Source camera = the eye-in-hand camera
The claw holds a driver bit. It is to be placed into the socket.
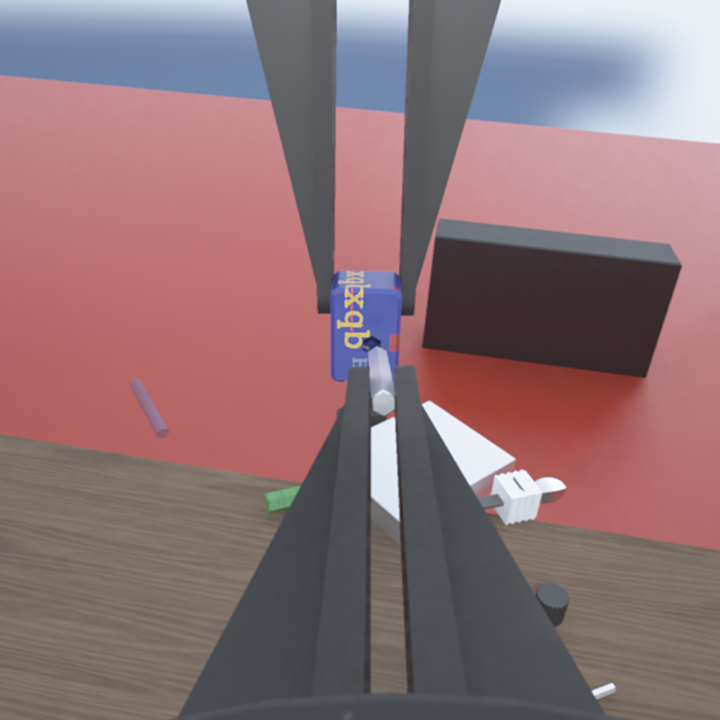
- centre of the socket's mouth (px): [371, 345]
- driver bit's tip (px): [377, 356]
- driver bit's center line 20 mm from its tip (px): [379, 373]
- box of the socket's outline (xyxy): [362, 336, 380, 354]
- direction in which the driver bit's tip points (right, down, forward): [0.00, -0.19, 0.98]
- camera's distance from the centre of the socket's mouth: 18.3 cm
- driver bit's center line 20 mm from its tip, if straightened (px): [378, 393]
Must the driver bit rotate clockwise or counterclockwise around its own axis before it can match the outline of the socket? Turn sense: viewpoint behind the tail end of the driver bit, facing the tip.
clockwise
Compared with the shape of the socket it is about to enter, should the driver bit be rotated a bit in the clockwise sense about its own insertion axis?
Yes
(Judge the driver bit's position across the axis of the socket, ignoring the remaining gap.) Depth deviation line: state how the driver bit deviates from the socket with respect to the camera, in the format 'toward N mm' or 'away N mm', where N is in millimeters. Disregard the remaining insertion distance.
toward 2.2 mm
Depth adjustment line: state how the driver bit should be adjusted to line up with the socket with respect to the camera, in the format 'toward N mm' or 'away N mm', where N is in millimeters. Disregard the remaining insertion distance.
away 2.2 mm
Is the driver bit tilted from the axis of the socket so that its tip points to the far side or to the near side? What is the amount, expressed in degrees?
far side, 14°
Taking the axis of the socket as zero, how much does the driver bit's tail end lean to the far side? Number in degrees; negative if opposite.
-14
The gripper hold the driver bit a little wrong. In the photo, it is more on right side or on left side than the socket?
Right side
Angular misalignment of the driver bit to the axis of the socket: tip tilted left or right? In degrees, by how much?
left, 1°
